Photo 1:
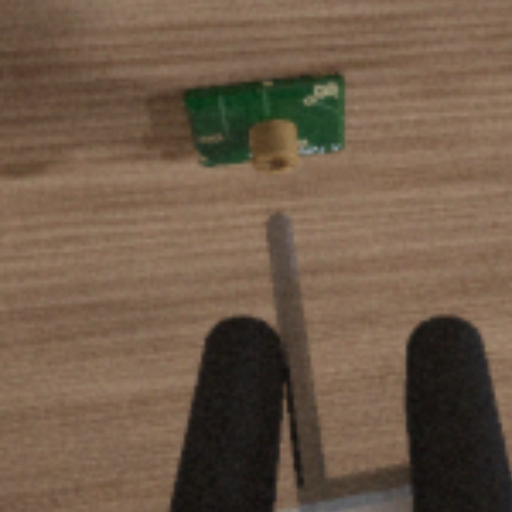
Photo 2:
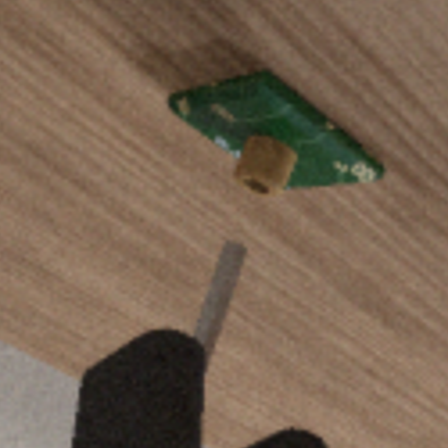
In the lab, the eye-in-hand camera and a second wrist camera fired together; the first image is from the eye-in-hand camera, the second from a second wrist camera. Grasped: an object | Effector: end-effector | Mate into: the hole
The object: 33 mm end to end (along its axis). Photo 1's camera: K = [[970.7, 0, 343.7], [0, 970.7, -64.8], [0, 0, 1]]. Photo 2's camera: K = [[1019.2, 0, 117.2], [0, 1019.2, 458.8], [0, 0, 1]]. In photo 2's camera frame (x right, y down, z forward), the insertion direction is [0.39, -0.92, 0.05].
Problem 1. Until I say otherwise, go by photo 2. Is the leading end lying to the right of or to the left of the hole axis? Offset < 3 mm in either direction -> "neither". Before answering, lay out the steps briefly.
Leading end at (236, 246), hole at (256, 186)
Gap along the axis ≈ 8.0 mm
Pushed straight in, it lands at (262, 184)
Its miss has a component of 4.4 px to the right
Scale that way ≈ 8.43 px/mm
Offset = 4.4 / 8.43 = 0.5 mm
Answer: neither
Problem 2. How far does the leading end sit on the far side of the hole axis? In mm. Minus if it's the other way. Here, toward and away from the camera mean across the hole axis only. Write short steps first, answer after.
Photo 2: leading end at (236, 246), hole at (256, 186)
Photo 1: leading end at (277, 218), hole at (275, 164)
Let g be the gap along the axis, d the offset away from photo 2's camera, and s the offset to the right in photo 2
s ≈ 0.5 mm
In photo 2 it looks 7.1 mm out along the axis: 0.94 g + 0.34 d = 7.1
In photo 1 it looks -0.4 mm across the axis (right is positive): 0.56 d + 0.83 s = -0.4
Solving: g = 8.1 mm, d = -1.5 mm
Answer: -1.5
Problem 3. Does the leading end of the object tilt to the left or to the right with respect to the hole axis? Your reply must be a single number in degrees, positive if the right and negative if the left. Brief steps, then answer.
Leading end at (236, 246)
10 mm back along its center line: (209, 325)
If it were straight, that would be at (203, 323)
The difference has a component of 5.6 px to the right
At about 8.57 px/mm, that's 5.6 / 8.57 = 0.7 mm
Its tail end leans asin(0.7 / 10) = 4° that way, so its leading end points to the left
Answer: -4
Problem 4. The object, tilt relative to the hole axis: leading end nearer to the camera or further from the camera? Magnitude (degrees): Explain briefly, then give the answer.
If it were straight, the object would be seen about 74° from end-on
It's seen about 72° from end-on
Its tail end leans 74 - 72 = 2° nearer to the camera, so its leading end points further from the camera
Answer: further, 2°
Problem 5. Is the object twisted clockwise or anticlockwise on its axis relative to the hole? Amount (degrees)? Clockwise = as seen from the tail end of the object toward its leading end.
Unclear from this view: somewhere between 31° clockwise and 17° anticlockwise. I'd look again from closer, or from another side.
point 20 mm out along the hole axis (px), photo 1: (290, 319)
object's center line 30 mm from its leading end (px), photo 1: (311, 482)
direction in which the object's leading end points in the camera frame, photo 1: [-0.16, -0.72, 0.68]
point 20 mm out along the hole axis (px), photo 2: (192, 339)
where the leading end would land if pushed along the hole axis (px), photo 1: (272, 159)
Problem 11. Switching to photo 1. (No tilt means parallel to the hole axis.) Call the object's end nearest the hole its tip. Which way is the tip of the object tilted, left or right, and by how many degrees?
Left, 2 degrees
